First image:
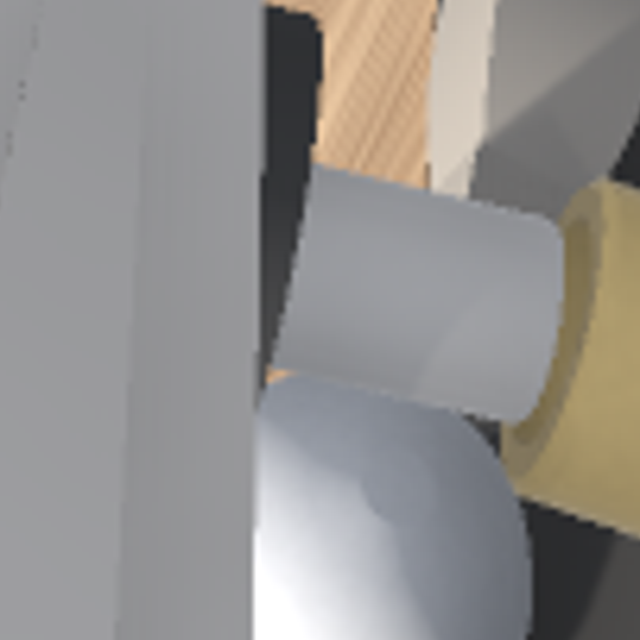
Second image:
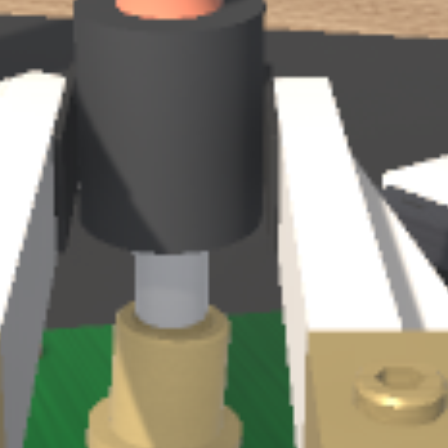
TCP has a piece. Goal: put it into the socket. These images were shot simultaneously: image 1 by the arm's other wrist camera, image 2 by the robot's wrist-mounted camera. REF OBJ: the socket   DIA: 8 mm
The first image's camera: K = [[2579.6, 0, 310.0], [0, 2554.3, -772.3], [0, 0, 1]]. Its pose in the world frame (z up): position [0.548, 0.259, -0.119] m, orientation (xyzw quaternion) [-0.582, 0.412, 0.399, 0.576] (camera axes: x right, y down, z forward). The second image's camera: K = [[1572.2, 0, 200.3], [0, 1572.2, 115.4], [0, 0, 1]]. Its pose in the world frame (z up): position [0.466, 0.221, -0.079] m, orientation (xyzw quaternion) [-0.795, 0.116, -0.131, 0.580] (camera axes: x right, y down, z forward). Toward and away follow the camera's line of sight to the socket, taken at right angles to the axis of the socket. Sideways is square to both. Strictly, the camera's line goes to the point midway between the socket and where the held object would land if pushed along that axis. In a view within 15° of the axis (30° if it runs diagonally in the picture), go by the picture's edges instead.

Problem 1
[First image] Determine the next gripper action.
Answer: Swing the piece's rear end 6° toward the top of the picture, pivoting on its tip. Then push it straight in.
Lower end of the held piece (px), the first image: (537, 321)
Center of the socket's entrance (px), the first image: (551, 329)
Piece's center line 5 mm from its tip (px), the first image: (402, 289)
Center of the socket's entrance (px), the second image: (173, 317)
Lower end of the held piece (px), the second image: (171, 311)
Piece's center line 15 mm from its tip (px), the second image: (170, 167)
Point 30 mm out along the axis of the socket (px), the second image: (195, 13)
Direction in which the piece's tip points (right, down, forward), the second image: [0.00, 0.93, 0.36]
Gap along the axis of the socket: 0 mm
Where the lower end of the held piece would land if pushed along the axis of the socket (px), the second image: (171, 316)
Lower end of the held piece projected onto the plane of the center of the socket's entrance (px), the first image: (549, 325)
